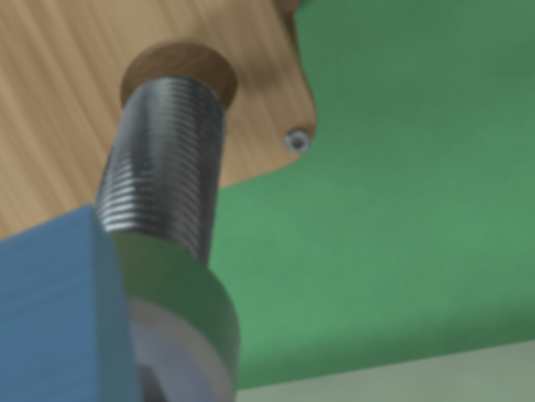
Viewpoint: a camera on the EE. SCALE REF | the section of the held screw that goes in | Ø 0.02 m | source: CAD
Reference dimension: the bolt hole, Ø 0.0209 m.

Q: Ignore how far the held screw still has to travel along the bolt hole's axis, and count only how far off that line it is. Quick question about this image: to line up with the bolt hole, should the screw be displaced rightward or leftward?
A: It should be displaced rightward.
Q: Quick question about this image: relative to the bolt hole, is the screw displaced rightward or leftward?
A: It's displaced leftward.
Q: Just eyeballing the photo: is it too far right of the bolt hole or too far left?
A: It's too far left.
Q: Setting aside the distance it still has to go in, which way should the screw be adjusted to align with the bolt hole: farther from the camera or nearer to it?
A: Nearer
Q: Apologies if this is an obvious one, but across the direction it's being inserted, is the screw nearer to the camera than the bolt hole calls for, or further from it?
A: further
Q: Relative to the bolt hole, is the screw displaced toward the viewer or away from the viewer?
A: Away from the viewer
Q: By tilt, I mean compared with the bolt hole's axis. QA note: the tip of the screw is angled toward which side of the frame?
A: Right
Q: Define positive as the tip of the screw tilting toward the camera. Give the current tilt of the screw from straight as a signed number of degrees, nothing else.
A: -10
